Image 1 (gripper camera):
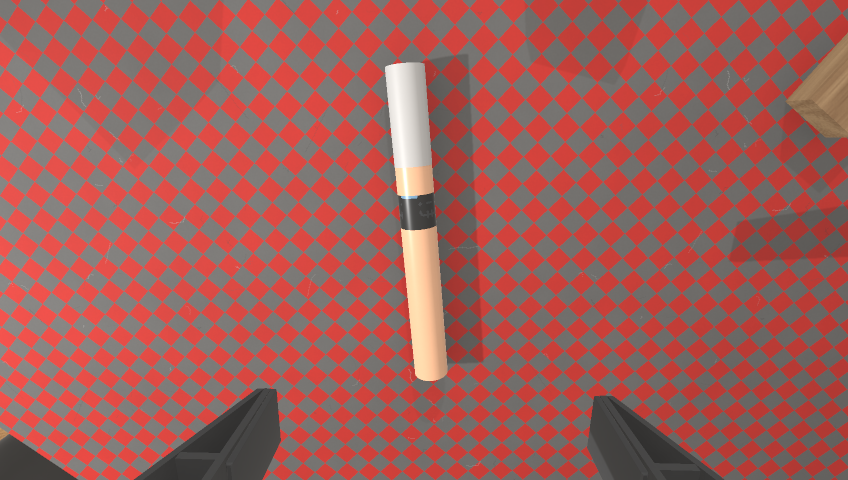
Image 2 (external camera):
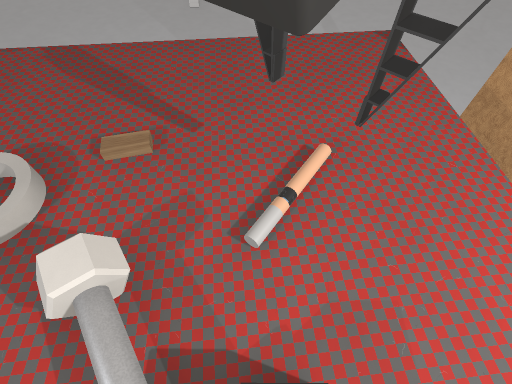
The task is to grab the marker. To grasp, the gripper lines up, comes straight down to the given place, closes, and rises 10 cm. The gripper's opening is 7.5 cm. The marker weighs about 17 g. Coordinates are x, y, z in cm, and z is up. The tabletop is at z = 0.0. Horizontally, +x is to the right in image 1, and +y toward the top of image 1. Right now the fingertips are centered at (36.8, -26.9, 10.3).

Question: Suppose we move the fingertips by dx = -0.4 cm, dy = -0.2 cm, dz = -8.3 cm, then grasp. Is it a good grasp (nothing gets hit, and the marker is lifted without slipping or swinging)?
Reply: No.

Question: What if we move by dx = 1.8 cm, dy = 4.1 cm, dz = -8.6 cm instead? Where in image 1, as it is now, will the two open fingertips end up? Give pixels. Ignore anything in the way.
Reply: (386, 194) and (566, 197)

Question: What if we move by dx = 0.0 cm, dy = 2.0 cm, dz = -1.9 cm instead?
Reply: (296, 305) and (572, 311)

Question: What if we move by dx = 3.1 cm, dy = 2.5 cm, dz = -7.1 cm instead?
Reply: (414, 241) and (607, 244)

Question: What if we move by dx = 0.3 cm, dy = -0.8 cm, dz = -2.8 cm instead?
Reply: (323, 376) and (564, 381)

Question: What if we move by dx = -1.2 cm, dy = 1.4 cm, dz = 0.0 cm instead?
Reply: (223, 364) and (544, 371)

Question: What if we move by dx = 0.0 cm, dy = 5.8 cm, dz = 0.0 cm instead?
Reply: (254, 176) and (618, 182)

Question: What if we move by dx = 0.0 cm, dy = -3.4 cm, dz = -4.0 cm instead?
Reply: (326, 422) and (538, 427)
